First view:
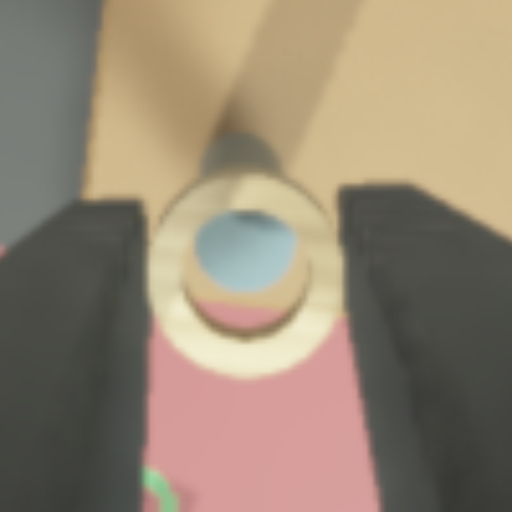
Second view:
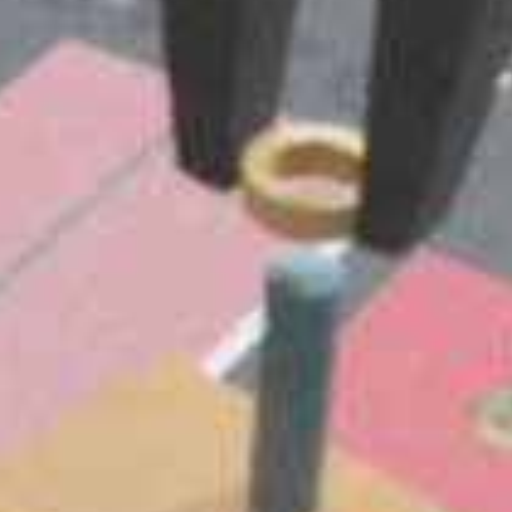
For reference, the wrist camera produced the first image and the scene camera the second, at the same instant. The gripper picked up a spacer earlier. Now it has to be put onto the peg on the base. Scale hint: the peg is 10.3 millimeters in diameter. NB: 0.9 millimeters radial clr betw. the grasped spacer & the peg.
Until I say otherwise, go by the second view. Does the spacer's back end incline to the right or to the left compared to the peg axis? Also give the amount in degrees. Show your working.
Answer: Leading end at [312, 204]
10 mm back along its center line: [319, 136]
If it were straight, that would be at [319, 136]
The difference has a component of 0.1 px to the right
At about 8.19 px/mm, that's 0.1 / 8.19 = 0.0 mm
Its back end leans asin(0.0 / 10) = 0° that way
Answer: 0°

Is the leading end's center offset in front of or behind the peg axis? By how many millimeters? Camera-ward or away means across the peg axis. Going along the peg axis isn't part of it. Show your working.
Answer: Leading end at [312, 204], peg at [305, 272]
Gap along the axis ≈ 10.3 mm
Pushed straight on, it lands at [306, 272]
Its miss has a component of 0.3 px toward the viewer
Scale that way ≈ 4.6 px/mm
Offset = 0.3 / 4.6 = 0.1 mm
Answer: 0.1 mm in front

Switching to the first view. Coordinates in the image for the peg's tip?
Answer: [244, 240]

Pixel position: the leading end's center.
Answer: [244, 261]

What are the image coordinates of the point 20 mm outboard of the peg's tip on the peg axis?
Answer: [247, 285]

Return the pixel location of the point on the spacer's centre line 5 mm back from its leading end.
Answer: [245, 273]

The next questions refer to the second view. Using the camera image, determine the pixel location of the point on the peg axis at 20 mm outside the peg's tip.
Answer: [318, 138]

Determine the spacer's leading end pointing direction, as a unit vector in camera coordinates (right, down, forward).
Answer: [-0.05, 0.74, 0.68]

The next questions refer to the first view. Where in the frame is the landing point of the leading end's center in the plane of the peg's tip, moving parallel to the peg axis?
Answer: [243, 239]

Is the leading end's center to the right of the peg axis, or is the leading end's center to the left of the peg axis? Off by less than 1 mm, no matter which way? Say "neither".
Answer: neither
